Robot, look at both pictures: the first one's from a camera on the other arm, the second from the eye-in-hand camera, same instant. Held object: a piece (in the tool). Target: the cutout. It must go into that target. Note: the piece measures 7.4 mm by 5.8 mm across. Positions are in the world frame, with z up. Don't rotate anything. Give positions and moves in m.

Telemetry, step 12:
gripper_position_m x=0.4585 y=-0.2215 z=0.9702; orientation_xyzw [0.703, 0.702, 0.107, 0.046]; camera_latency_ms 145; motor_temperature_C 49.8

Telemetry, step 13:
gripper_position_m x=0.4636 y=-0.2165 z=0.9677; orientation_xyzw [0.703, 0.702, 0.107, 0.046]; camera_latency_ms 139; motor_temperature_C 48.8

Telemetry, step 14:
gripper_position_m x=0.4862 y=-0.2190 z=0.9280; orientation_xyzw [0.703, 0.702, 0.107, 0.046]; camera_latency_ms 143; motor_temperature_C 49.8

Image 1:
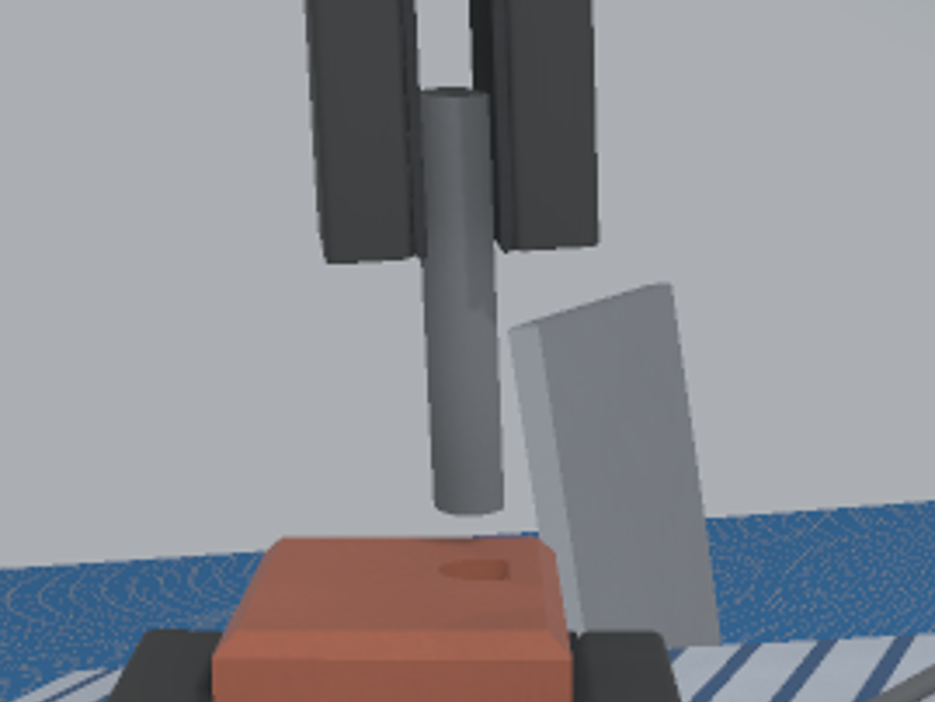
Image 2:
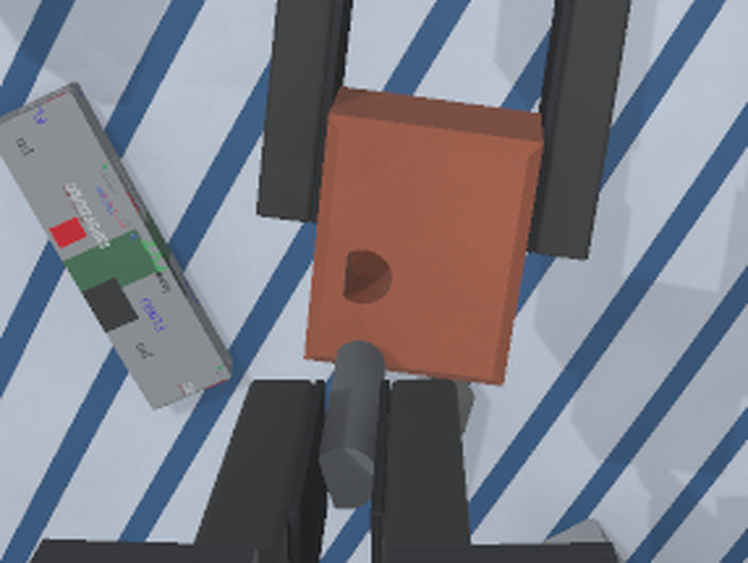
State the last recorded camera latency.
143 ms
